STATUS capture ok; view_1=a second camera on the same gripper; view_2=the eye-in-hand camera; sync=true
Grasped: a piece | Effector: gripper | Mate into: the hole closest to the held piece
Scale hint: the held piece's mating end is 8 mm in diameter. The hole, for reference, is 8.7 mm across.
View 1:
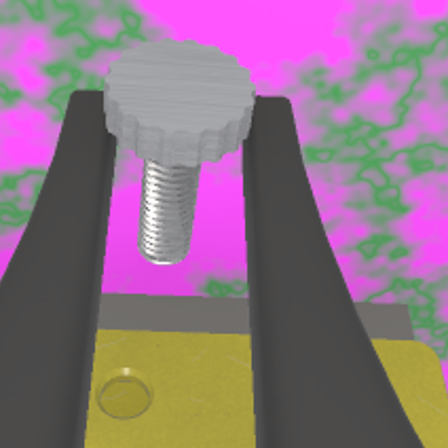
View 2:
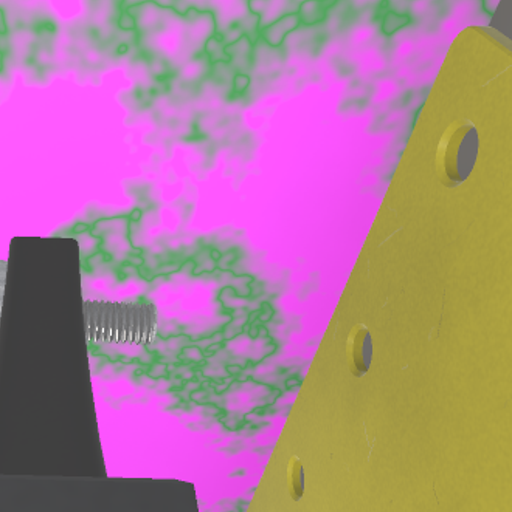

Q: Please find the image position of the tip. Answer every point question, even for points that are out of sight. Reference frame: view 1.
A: [163, 246]

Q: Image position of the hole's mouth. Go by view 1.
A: [124, 393]

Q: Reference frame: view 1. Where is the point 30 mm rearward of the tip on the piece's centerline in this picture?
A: [180, 87]

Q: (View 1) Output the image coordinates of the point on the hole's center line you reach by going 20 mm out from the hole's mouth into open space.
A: [125, 323]

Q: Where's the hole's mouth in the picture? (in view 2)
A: [358, 350]

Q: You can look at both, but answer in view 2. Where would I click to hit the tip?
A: [153, 324]

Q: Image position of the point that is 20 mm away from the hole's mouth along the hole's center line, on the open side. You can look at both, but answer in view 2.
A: [256, 345]

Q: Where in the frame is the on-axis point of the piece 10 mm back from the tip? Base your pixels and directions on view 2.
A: [99, 320]

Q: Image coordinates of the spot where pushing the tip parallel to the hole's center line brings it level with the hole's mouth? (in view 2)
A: [372, 335]

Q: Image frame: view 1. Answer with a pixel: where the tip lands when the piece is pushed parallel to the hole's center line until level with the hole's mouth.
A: [156, 402]

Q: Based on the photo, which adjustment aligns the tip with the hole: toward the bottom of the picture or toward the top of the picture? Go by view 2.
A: down

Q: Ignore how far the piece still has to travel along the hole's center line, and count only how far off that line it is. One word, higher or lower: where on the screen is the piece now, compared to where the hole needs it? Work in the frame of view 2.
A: higher

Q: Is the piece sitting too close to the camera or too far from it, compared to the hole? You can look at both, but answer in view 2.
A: Too close

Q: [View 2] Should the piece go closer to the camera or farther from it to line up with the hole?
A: Farther

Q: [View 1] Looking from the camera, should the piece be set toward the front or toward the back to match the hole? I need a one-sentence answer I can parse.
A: It should be set toward the back.

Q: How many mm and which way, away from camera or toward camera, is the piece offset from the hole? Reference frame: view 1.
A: 1.9 mm toward the camera.
